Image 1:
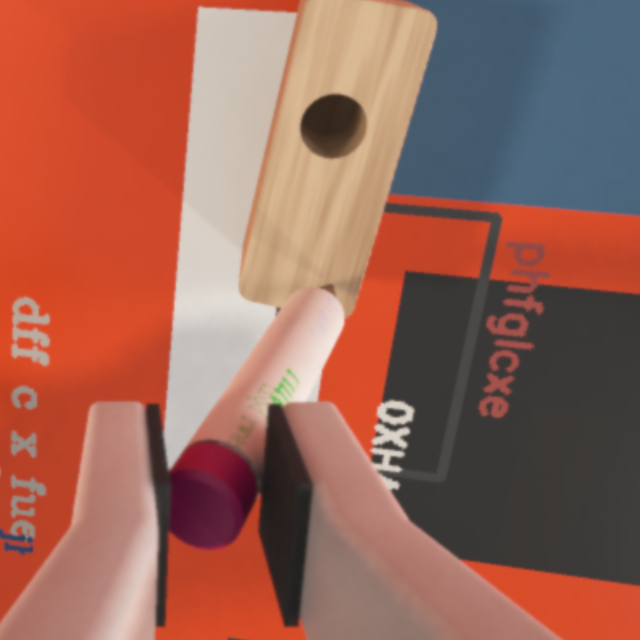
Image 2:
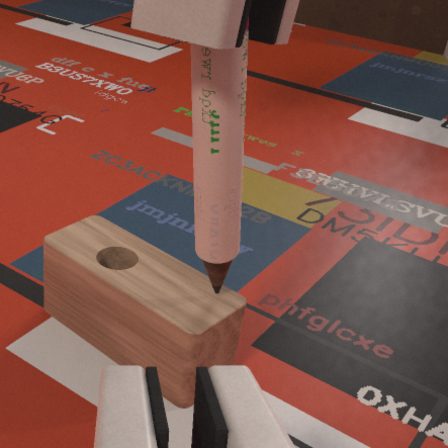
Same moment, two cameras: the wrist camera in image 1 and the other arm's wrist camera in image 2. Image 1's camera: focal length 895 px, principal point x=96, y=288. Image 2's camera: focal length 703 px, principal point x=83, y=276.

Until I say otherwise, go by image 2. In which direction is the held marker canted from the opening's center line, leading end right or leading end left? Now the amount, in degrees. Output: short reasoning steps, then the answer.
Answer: Leading end at x=216, y=292
50 mm back along its center line: x=218, y=166
If it were straight, that would be at x=240, y=147
The difference has a component of 22.6 px left
At about 3.73 px/mm, that's 22.6 / 3.73 = 6.1 mm
Its rear end leans asin(6.1 / 50) = 7° that way, so its leading end points right
So: Right, 7°
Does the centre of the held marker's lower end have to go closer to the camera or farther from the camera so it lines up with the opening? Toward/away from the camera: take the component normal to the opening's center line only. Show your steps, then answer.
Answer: Leading end at x=216, y=292, opening at x=117, y=257
Gap along the axis ≈ 1.5 mm
Pushed straight in, it lands at x=216, y=296
Its miss has a component of 27.1 px closer to the camera
Scale that way ≈ 1.71 px/mm
Offset = 27.1 / 1.71 = 15.8 mm
So: Farther
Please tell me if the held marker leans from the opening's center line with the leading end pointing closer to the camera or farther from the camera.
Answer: Farther
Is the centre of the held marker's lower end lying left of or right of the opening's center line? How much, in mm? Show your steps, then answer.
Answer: Leading end at x=216, y=292, opening at x=117, y=257
Gap along the axis ≈ 1.5 mm
Pushed straight in, it lands at x=216, y=296
Its miss has a component of 102.5 px right
Scale that way ≈ 3.04 px/mm
Offset = 102.5 / 3.04 = 33.7 mm
So: Right, 33.7 mm
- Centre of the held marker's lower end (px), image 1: x=330, y=286
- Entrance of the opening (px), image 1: x=333, y=126
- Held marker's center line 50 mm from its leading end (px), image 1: x=279, y=373
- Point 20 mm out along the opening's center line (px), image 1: x=339, y=145
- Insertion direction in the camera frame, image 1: [0.18, -0.35, 0.92]
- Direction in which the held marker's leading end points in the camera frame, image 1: [0.41, -0.33, 0.85]
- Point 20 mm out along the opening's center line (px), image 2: x=120, y=206
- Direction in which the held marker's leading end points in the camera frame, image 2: [0.13, 0.69, 0.71]
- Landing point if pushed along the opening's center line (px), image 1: x=330, y=284
